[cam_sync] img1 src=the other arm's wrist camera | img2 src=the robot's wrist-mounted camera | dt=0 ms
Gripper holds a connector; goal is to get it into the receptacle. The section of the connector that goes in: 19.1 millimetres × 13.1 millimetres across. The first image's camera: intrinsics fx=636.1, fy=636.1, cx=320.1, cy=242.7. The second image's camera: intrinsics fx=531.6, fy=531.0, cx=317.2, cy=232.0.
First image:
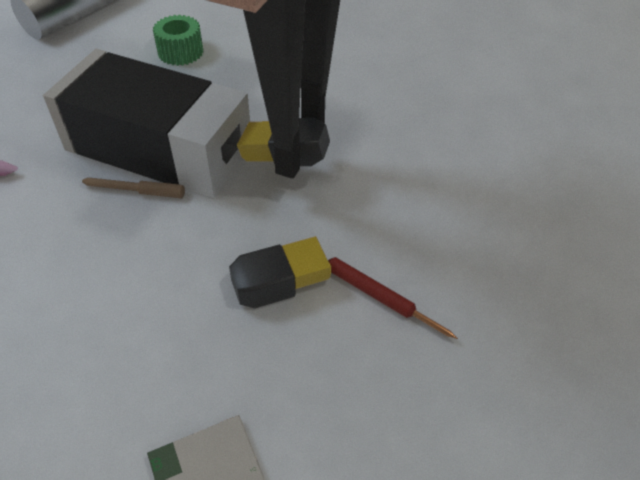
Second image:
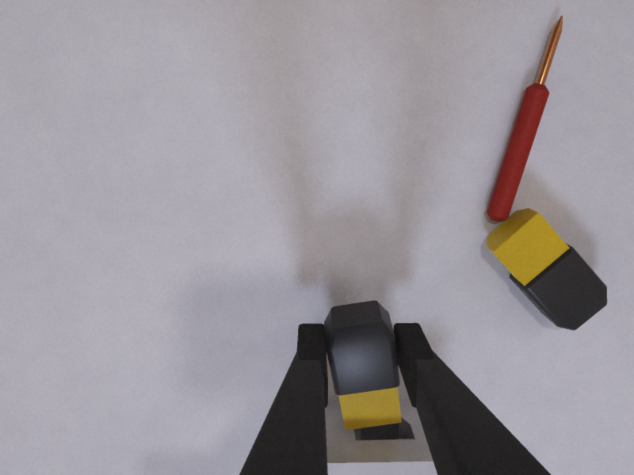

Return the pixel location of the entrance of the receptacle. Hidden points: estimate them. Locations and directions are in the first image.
[231, 145]
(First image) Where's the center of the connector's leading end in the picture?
[246, 143]
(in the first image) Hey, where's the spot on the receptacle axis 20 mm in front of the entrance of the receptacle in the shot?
[266, 156]
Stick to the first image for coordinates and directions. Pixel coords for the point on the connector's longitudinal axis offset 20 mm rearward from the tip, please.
[282, 142]
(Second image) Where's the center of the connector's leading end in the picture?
[371, 411]
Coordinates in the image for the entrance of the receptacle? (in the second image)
[382, 427]
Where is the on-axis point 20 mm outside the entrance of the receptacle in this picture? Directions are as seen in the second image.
[384, 375]
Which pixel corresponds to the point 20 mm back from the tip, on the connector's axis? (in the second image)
[364, 368]
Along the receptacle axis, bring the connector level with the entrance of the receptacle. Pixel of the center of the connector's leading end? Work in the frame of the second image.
[370, 428]
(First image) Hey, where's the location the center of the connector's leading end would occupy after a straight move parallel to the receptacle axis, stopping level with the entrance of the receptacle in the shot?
[235, 140]
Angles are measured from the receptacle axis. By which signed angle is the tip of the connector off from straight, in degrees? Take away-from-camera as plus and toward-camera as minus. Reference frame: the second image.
+15.3°
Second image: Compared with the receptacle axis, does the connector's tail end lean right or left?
left
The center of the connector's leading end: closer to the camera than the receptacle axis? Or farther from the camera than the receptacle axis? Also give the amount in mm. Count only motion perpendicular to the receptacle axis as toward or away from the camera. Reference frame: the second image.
1.0 mm closer
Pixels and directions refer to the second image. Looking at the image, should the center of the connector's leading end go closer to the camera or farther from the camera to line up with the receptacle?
farther
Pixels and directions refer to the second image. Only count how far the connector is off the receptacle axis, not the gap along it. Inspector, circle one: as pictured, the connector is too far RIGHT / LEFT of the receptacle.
Left
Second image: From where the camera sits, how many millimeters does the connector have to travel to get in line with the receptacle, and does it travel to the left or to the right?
4.1 mm, to the right
